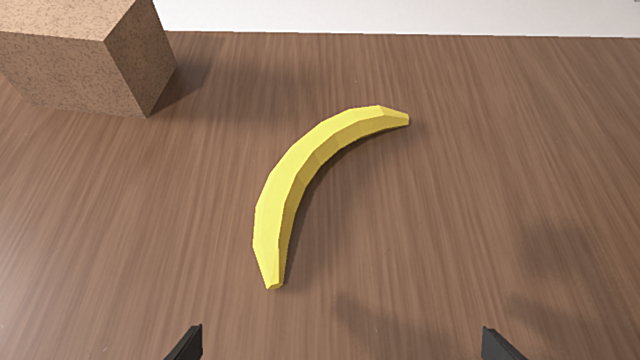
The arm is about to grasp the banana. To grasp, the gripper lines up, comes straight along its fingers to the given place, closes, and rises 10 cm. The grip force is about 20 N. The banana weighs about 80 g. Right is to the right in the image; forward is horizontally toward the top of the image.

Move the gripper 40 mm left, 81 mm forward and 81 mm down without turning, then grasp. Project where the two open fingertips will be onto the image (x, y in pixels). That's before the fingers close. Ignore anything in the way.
(197, 232) and (347, 234)

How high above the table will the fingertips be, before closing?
10 mm

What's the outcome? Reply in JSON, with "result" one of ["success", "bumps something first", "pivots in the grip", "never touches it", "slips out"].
{"result": "success"}

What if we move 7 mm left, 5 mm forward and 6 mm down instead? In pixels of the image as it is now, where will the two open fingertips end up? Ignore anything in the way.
(191, 329) and (454, 331)

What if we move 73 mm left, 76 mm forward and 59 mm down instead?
(132, 223) and (295, 225)

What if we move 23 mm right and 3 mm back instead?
(263, 349) and (546, 351)

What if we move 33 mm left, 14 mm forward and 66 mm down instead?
(178, 333) and (366, 335)
